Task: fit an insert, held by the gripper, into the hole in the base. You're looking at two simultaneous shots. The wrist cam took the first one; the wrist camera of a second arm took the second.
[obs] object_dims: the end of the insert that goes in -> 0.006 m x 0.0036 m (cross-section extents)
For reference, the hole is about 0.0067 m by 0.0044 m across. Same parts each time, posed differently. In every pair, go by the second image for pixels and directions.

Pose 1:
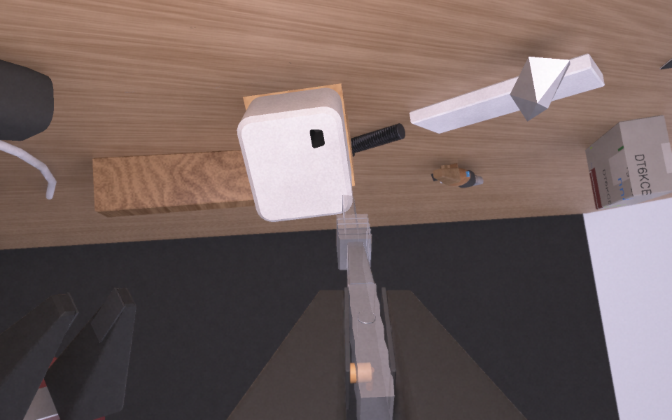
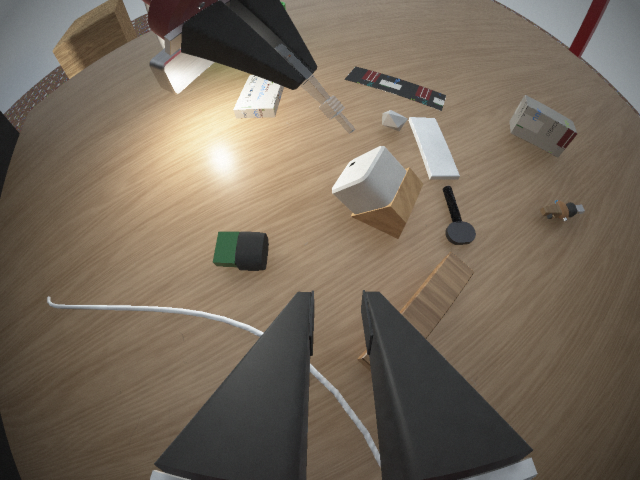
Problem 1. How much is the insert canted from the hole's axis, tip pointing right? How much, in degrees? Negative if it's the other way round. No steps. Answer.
-4
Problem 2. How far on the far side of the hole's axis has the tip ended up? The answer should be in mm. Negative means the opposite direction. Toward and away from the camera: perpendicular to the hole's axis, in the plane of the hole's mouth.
-6
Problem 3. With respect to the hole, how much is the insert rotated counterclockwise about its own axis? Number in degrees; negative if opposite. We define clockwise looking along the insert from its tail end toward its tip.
-8
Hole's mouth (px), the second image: [352, 164]
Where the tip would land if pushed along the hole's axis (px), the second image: [370, 150]
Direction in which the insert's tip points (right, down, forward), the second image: [0.66, 0.63, 0.41]
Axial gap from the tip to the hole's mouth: 18 mm

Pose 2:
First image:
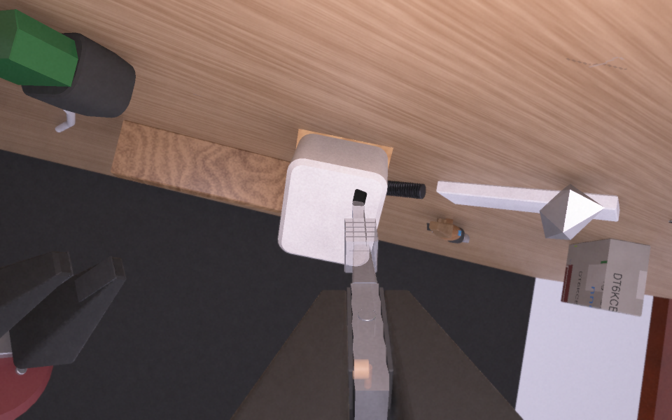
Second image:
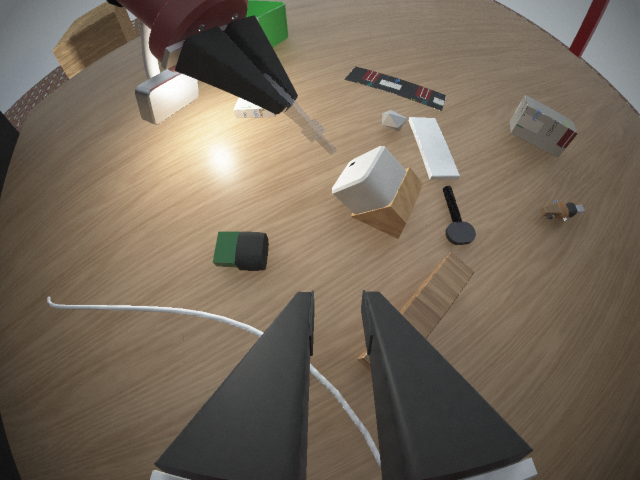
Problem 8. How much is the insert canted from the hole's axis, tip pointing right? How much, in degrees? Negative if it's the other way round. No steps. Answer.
-3
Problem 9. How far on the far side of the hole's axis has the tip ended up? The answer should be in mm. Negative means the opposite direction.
3
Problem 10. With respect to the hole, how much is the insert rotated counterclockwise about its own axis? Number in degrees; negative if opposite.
10
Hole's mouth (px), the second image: [352, 164]
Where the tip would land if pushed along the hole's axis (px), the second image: [348, 166]
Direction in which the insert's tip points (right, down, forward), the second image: [0.69, 0.66, 0.32]
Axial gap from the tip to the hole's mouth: 15 mm

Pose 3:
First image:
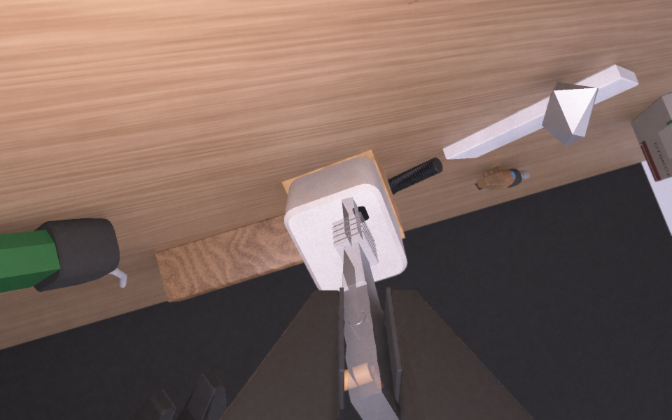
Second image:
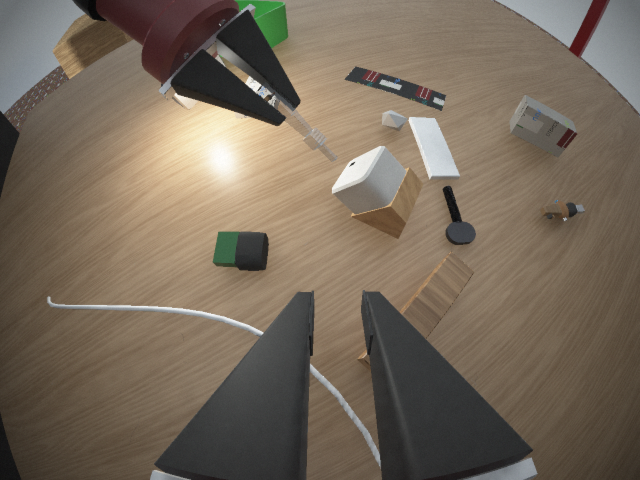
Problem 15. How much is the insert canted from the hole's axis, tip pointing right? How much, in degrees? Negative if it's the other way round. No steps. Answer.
-2
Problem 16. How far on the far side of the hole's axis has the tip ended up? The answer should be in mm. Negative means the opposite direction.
8
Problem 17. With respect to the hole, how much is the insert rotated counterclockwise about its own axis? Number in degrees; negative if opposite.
3
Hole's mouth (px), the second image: [352, 164]
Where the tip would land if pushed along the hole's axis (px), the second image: [344, 168]
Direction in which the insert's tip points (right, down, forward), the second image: [0.69, 0.61, 0.40]
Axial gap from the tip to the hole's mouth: 10 mm

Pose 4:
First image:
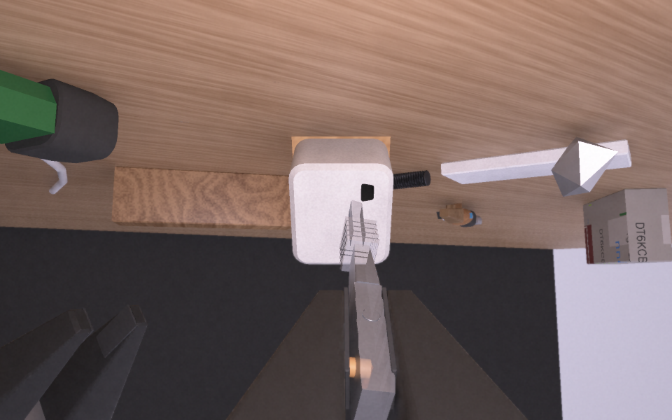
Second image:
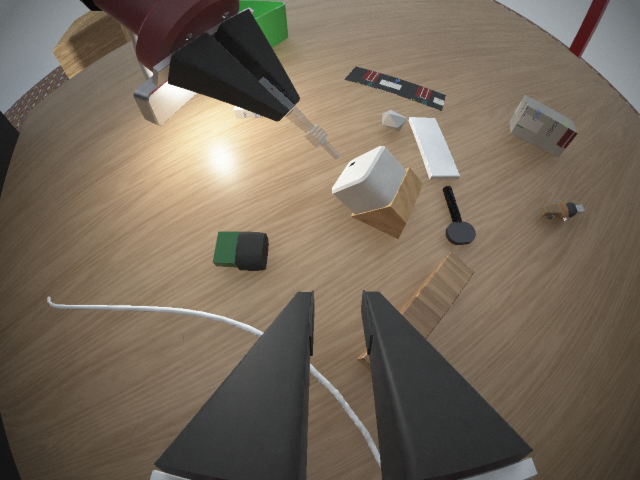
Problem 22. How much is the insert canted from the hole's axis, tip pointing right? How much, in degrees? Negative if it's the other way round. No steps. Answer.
-1
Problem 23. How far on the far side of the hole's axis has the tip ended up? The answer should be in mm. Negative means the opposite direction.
-3
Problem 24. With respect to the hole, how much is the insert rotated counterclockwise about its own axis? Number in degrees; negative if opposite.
-9
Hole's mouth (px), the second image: [352, 164]
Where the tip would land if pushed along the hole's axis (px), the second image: [349, 168]
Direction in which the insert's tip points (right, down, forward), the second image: [0.70, 0.61, 0.37]
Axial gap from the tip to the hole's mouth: 12 mm

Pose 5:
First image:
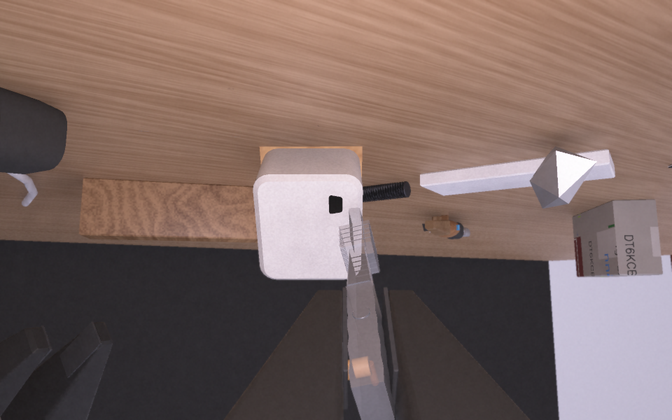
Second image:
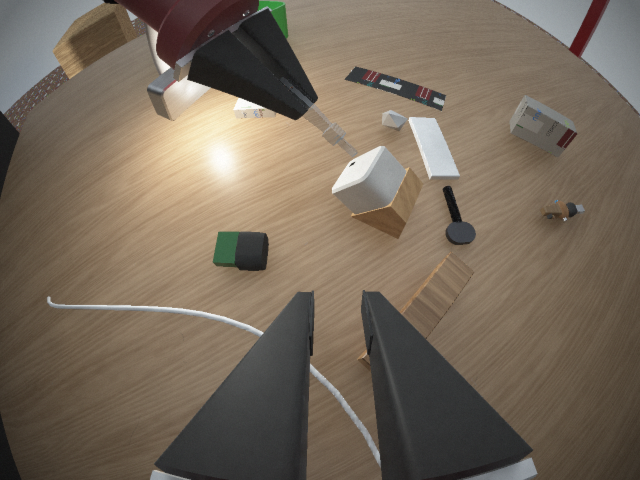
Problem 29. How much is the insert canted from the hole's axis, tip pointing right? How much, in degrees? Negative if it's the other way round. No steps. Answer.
0
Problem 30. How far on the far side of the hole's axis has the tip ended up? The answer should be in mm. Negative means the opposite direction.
3
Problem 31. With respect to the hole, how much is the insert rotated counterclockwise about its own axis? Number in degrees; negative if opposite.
14
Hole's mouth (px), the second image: [352, 164]
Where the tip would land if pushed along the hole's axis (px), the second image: [357, 157]
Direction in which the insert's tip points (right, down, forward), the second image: [0.72, 0.60, 0.35]
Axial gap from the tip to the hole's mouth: 3 mm
